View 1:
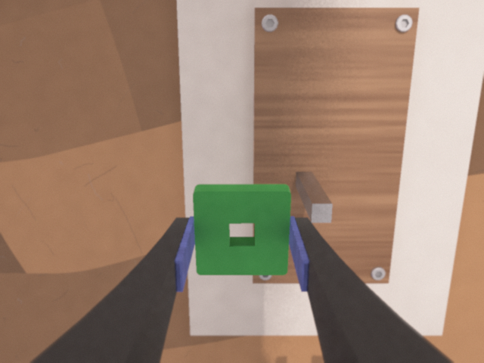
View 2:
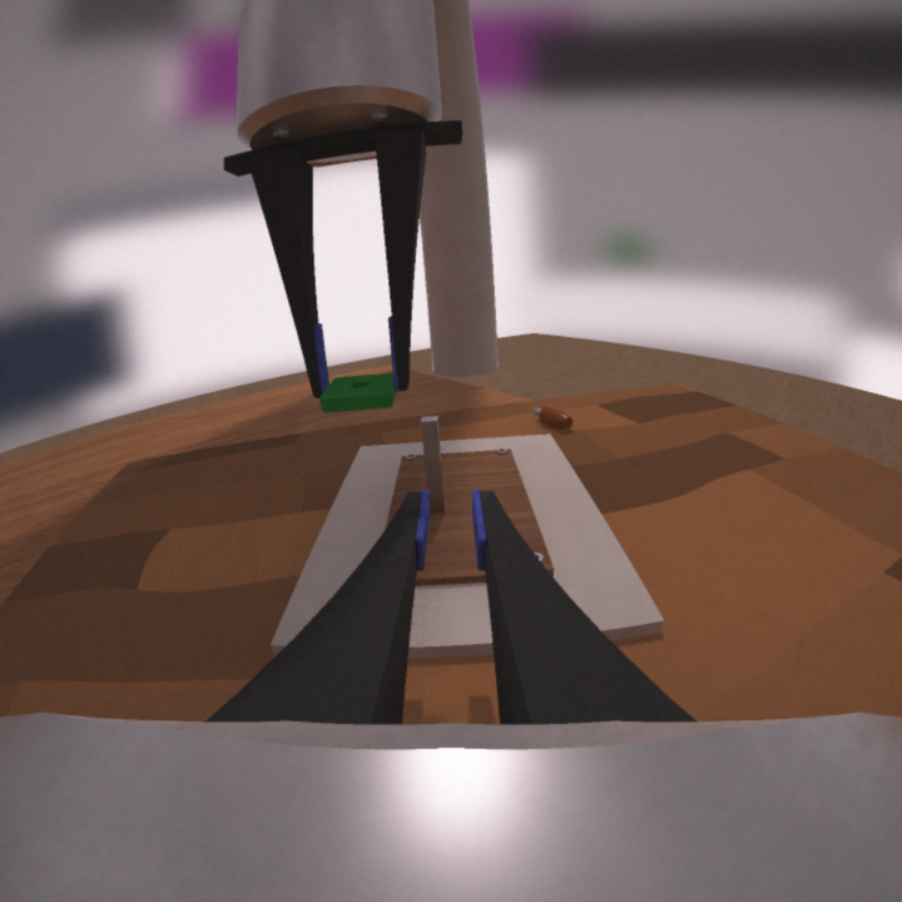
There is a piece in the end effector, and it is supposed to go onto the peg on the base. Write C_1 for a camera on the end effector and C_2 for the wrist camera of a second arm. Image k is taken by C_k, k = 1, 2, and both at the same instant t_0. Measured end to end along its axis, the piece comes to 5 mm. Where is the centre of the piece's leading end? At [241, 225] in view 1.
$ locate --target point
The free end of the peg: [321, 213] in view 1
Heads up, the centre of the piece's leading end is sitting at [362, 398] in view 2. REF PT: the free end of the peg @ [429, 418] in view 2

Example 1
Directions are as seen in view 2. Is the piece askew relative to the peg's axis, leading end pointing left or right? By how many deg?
1° right
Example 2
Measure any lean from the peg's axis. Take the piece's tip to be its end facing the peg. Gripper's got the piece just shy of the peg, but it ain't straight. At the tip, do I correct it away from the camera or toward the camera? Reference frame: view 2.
Toward
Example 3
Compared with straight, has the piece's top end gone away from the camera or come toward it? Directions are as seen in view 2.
Toward
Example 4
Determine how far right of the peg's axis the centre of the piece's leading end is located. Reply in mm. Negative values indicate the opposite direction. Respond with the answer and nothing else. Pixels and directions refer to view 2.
-24.9
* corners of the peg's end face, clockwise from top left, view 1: [312, 203], [332, 203], [331, 222], [311, 222]
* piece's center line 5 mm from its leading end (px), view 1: [242, 234]
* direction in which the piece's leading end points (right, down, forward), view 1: [0.00, -0.37, 0.93]
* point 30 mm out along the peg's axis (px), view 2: [423, 341]
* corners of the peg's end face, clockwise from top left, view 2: [421, 417], [437, 416], [437, 420], [420, 421]
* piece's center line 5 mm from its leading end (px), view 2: [360, 385]
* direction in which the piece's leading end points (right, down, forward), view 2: [0.06, 0.89, 0.44]
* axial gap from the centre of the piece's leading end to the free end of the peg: 10.2 mm
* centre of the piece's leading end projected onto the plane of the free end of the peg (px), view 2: [365, 423]
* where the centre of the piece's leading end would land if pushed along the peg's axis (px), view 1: [241, 213]
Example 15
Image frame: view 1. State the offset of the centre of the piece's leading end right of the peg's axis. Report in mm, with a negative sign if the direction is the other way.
-24.3
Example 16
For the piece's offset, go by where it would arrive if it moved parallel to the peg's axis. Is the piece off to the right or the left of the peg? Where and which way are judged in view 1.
It's off to the left.
